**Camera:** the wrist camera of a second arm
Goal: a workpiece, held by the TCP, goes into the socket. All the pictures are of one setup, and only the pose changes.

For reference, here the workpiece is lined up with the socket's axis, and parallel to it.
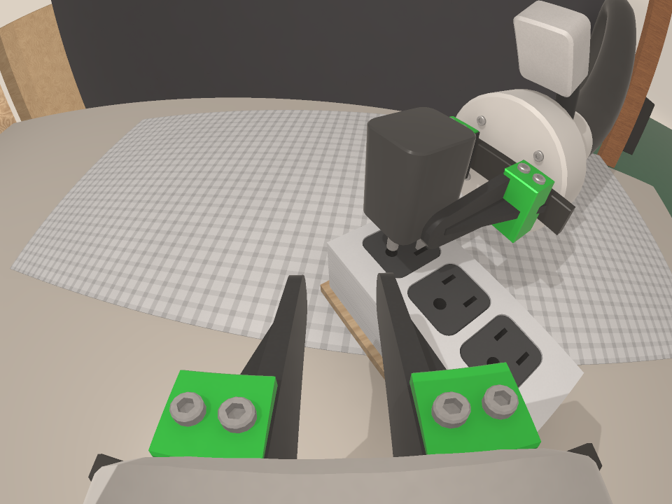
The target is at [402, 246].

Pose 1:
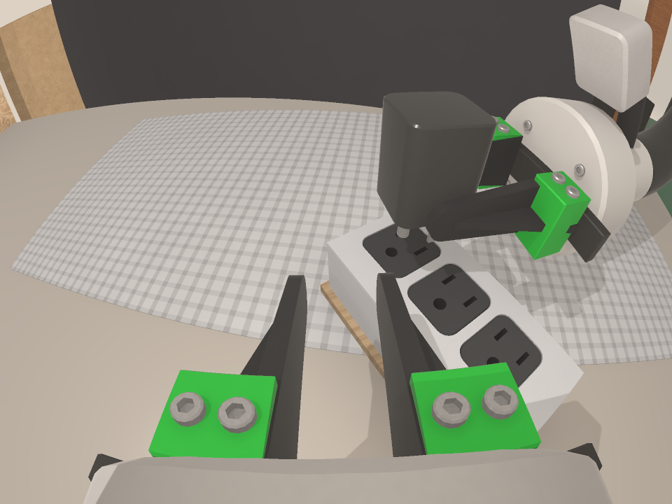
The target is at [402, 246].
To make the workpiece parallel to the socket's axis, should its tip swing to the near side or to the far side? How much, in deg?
0°
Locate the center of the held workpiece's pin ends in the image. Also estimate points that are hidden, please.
[415, 231]
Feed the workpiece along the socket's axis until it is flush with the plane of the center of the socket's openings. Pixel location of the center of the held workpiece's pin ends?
[411, 250]
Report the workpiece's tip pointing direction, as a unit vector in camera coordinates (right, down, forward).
[0.02, 0.65, 0.76]
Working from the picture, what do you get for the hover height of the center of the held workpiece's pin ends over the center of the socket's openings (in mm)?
11.2

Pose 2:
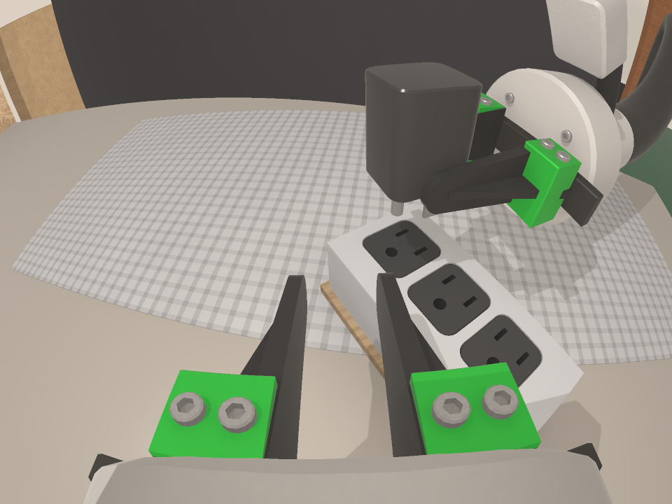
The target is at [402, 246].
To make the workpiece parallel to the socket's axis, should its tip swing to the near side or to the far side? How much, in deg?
0°
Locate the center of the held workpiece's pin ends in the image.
[409, 209]
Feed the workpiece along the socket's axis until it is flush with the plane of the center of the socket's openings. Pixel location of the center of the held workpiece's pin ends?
[403, 243]
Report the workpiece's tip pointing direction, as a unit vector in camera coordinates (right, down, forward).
[0.06, 0.66, 0.75]
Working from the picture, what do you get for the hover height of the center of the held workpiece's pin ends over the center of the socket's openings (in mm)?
19.7

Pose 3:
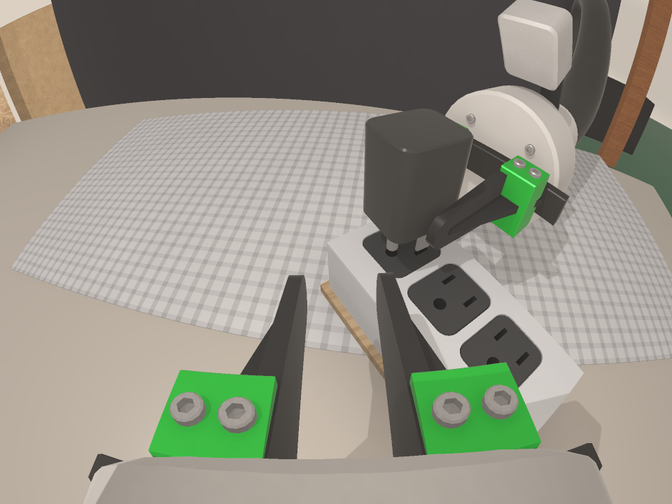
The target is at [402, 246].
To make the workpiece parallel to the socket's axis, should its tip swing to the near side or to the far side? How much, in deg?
1° to the far side
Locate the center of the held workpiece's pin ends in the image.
[403, 242]
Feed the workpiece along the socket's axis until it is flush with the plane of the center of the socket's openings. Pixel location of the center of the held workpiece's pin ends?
[402, 246]
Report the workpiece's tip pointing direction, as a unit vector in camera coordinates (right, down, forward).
[0.03, 0.67, 0.74]
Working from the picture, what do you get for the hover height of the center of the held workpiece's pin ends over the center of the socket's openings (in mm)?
2.3

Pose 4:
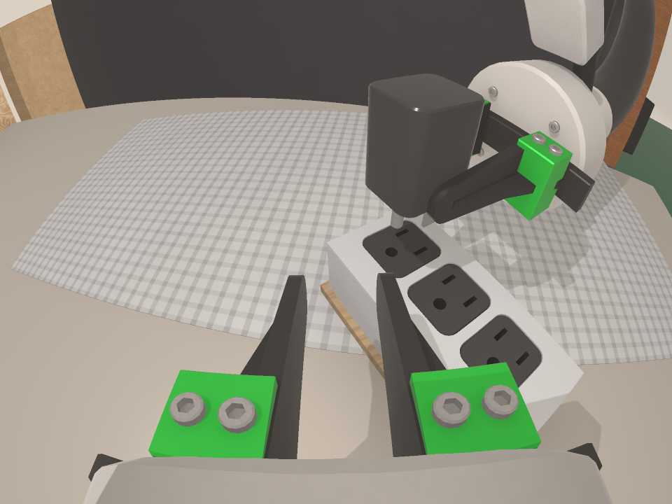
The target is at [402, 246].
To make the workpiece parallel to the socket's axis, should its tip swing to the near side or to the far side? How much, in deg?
0°
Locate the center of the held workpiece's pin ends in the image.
[407, 219]
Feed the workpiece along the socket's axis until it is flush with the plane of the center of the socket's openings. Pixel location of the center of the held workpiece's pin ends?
[402, 246]
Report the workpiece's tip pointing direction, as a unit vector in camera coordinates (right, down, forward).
[0.02, 0.65, 0.76]
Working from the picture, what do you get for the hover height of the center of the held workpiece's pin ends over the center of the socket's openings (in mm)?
15.8

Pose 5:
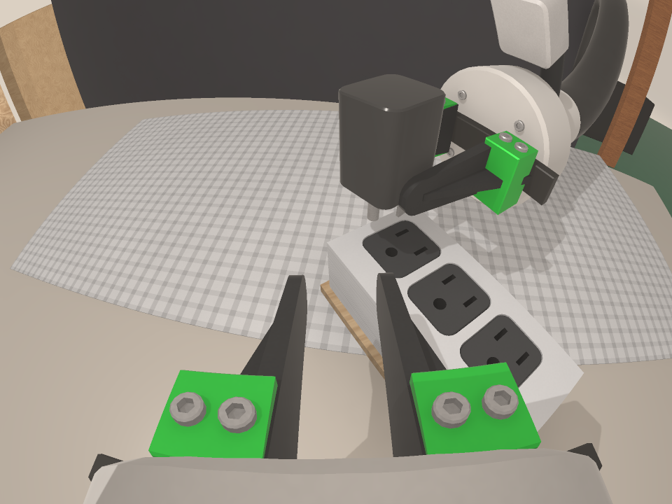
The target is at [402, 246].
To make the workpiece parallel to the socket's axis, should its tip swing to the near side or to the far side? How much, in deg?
0°
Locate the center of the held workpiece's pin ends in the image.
[382, 211]
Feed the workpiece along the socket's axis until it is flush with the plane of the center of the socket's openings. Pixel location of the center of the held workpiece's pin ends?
[380, 231]
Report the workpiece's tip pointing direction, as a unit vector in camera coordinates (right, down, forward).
[0.02, 0.65, 0.76]
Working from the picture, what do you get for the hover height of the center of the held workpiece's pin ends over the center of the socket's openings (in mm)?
11.8

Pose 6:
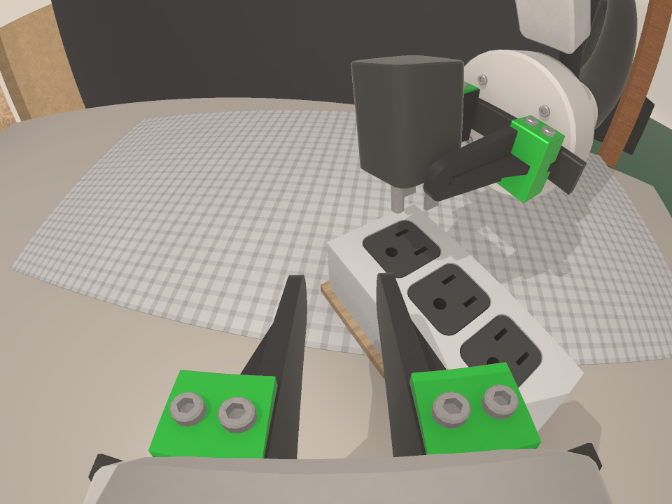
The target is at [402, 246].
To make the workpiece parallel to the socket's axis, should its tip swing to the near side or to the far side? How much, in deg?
8° to the far side
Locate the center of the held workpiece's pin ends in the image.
[409, 205]
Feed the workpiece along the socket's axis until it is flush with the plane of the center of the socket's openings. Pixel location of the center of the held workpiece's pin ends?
[401, 246]
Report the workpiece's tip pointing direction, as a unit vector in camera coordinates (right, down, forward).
[0.11, 0.77, 0.62]
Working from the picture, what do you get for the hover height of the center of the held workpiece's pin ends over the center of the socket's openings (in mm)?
23.3

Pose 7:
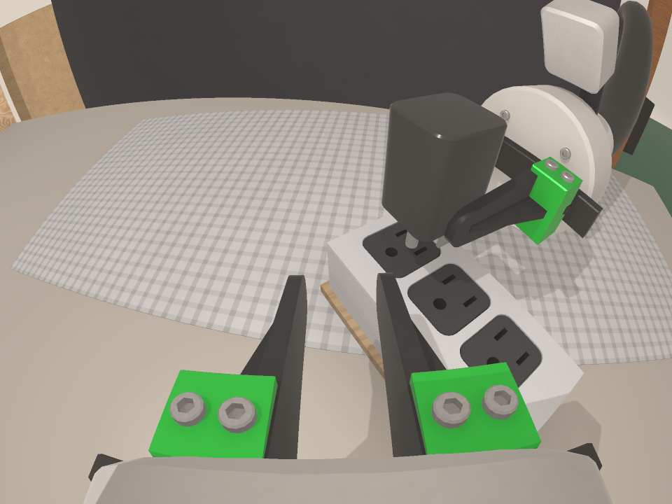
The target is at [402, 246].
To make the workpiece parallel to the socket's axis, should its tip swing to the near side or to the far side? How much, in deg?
0°
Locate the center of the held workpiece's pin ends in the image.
[422, 239]
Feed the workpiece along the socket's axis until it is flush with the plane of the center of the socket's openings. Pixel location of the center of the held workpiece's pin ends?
[417, 258]
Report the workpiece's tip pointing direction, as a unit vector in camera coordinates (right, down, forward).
[0.02, 0.65, 0.76]
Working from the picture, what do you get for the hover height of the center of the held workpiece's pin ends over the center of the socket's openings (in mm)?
11.8
